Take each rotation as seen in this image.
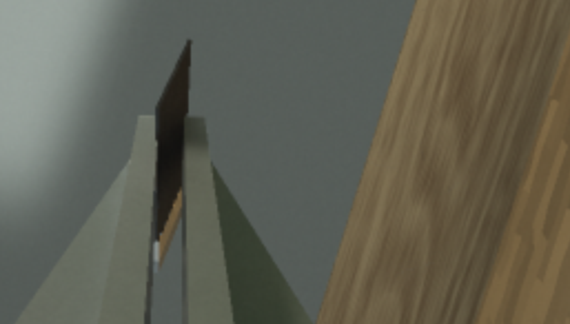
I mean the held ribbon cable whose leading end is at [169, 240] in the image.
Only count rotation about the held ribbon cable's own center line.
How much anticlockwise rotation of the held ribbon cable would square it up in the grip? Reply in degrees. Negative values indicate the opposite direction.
+19
